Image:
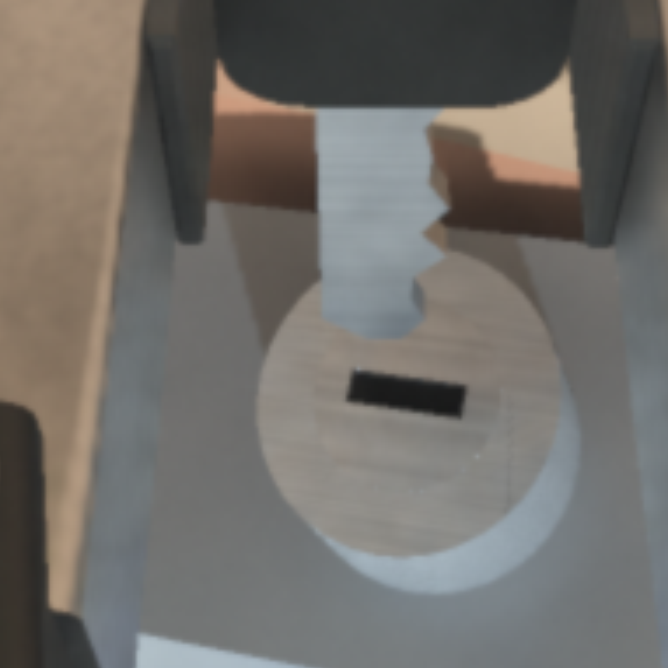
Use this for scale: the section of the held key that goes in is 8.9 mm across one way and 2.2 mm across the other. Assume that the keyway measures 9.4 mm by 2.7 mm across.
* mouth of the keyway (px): (406, 393)
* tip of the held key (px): (383, 324)
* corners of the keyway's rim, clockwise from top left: (352, 368), (467, 385), (461, 419), (345, 402)
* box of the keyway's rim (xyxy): [345, 368, 467, 419]
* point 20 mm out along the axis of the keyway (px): (346, 303)

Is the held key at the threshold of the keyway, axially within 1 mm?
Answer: no
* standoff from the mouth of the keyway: 10 mm
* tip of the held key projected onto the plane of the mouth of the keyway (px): (411, 369)
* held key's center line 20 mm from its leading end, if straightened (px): (316, 217)

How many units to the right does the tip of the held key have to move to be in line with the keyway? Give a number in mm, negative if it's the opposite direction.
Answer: 0

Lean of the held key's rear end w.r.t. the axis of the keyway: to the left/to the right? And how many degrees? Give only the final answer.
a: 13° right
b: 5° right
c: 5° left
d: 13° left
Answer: a

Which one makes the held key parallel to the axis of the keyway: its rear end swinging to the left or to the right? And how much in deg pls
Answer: 13° left

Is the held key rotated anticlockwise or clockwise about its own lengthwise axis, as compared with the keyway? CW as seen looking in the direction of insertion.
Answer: anticlockwise

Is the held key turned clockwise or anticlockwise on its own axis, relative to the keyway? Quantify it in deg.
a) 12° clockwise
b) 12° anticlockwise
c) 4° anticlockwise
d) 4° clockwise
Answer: b

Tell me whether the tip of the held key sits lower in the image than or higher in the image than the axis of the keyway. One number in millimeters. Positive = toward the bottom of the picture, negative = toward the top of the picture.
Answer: -2

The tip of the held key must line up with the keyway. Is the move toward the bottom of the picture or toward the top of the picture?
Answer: down

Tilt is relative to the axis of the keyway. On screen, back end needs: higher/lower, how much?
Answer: Lower, 7°

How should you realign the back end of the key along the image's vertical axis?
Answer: Tilt it down
